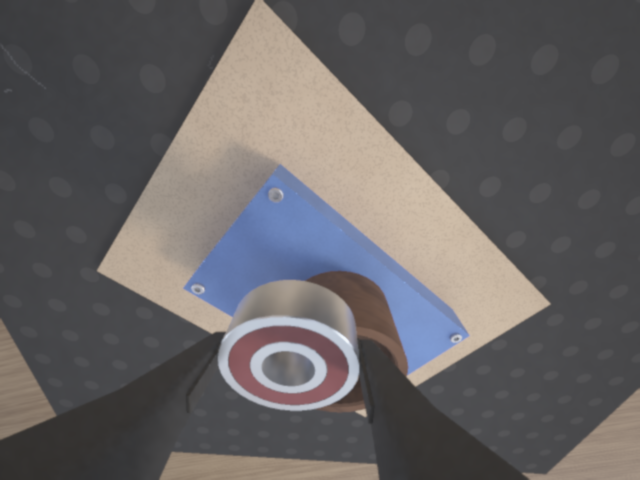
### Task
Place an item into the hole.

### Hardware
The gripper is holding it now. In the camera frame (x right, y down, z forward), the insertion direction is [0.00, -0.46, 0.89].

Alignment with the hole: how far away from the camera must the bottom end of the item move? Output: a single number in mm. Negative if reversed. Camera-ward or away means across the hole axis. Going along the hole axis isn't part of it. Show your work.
Leading end at (294, 329), hole at (342, 374)
Gap along the axis ≈ 1.8 mm
Pushed straight in, it lands at (295, 324)
Its miss has a component of 49.1 px nearer to the camera
Scale that way ≈ 1.95 px/mm
Offset = 49.1 / 1.95 = 25.2 mm
Answer: 25.2
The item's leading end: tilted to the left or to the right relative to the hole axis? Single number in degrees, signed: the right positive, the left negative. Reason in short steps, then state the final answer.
Leading end at (294, 329)
10 mm back along its center line: (290, 355)
If it were straight, that would be at (291, 354)
The difference has a component of 1.3 px to the left
At about 3.39 px/mm, that's 1.3 / 3.39 = 0.4 mm
Its back end leans asin(0.4 / 10) = 2° that way, so its leading end points to the right
Answer: 2
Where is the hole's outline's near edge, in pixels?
(344, 335)
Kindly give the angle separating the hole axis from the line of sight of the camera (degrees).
54
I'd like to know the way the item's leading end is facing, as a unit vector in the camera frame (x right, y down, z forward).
[0.04, -0.47, 0.88]
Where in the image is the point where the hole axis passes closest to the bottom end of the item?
(343, 378)
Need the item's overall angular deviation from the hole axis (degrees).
2
